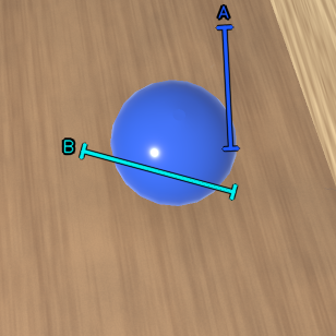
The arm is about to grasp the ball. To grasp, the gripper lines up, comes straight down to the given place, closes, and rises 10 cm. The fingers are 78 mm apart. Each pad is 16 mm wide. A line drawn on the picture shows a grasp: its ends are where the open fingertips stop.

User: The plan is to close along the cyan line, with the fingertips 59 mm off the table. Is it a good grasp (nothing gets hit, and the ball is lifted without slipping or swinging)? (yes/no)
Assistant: no
